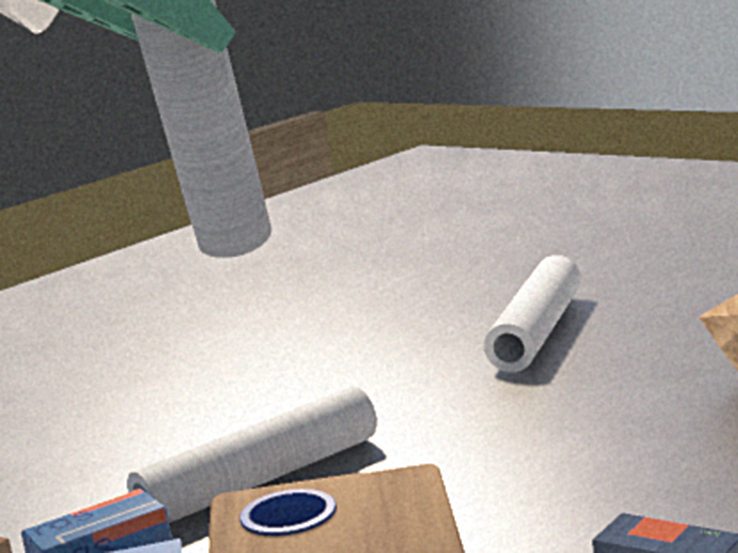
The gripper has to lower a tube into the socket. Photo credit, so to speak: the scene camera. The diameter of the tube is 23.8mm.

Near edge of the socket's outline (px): [290, 526]
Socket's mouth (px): [287, 509]
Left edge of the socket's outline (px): [248, 516]
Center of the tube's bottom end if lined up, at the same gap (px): [243, 238]
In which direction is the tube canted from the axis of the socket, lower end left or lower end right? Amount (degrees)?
Right, 5 deg
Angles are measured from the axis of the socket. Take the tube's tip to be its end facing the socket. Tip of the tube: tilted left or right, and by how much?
Right by 5°
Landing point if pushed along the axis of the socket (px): [278, 504]
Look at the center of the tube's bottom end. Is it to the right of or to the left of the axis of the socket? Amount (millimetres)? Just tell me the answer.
Left, 2.7 mm
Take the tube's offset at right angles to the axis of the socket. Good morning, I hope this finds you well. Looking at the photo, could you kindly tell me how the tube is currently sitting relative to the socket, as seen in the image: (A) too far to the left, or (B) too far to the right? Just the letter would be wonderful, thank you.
A
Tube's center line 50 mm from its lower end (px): [196, 94]
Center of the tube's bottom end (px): [234, 236]
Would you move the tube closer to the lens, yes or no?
Yes
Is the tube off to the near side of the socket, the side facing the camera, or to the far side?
far
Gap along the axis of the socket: 92.7 mm
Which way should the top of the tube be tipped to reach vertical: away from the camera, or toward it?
away
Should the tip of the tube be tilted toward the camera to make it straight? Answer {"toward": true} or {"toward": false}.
{"toward": true}
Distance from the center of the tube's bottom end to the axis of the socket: 6.0 mm
